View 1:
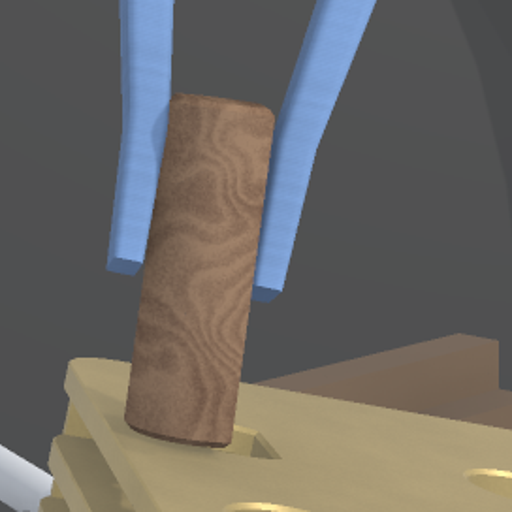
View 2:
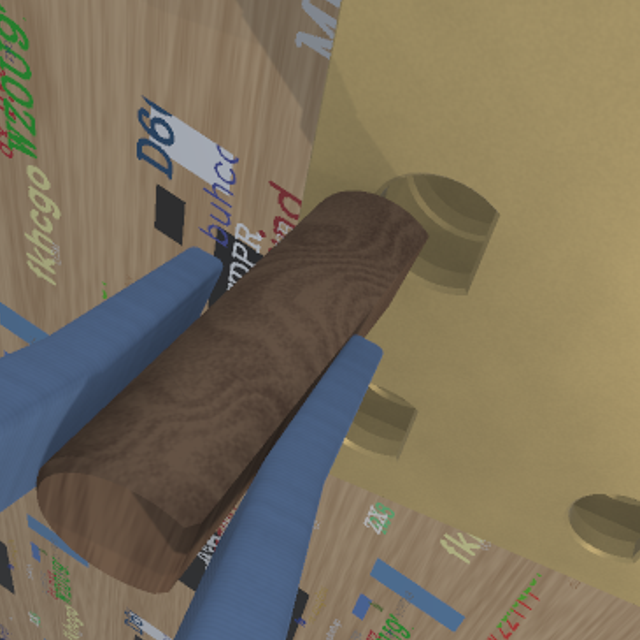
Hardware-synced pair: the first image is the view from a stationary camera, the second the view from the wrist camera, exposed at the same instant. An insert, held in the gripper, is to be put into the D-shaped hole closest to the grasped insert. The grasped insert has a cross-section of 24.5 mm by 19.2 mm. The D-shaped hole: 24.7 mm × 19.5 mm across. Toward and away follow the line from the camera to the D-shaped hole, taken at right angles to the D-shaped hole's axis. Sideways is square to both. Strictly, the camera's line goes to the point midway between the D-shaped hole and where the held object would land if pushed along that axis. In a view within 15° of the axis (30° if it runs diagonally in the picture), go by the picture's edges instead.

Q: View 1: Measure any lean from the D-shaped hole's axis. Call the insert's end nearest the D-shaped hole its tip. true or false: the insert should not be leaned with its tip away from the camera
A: false
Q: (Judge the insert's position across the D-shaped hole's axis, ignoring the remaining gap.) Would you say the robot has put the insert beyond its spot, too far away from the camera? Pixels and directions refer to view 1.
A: No
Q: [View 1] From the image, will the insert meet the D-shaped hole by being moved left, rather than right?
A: No
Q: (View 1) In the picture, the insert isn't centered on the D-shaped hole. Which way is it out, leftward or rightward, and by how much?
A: Leftward, 8 mm
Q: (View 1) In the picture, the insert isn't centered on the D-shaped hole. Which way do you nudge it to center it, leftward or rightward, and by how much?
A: Rightward, 8 mm
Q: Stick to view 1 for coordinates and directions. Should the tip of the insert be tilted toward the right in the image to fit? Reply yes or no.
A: no
